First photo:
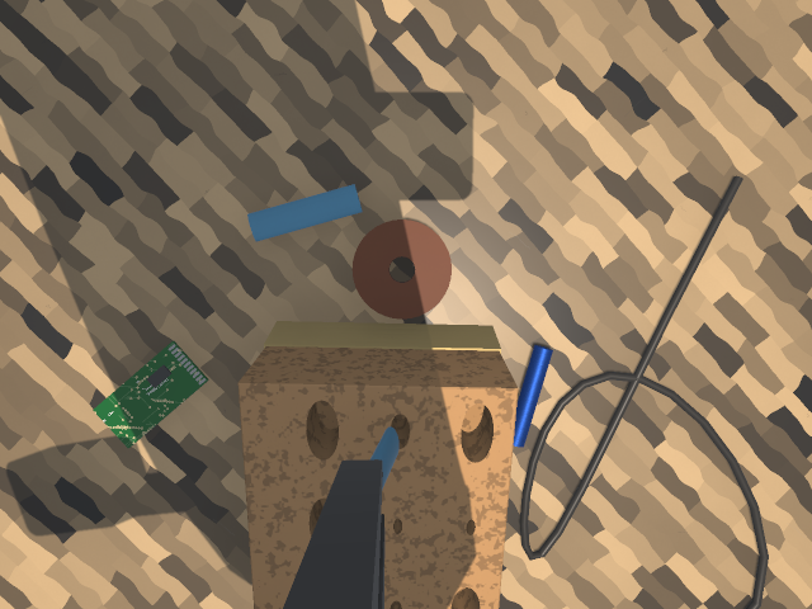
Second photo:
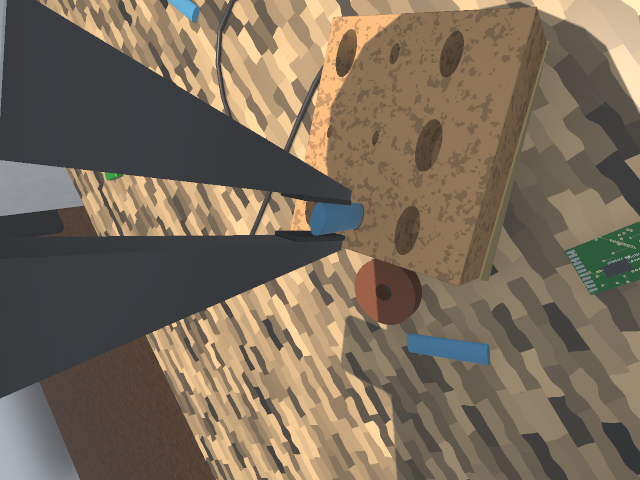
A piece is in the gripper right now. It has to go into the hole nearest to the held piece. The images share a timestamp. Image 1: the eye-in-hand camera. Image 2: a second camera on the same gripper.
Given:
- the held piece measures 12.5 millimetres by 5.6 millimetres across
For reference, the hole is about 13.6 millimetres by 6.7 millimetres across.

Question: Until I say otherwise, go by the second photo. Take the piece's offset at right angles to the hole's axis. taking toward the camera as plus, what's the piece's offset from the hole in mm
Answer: +3.1 mm
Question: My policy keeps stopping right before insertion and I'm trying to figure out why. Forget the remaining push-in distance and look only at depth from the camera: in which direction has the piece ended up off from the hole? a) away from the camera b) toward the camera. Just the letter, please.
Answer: b
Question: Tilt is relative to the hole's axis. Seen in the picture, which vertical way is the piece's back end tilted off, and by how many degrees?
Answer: Down, 2°
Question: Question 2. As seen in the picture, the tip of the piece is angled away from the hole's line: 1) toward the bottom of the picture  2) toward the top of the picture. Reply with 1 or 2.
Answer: 2
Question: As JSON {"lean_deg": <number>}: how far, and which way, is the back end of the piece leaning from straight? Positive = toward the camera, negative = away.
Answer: {"lean_deg": 13}
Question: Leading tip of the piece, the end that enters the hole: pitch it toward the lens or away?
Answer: Toward the lens
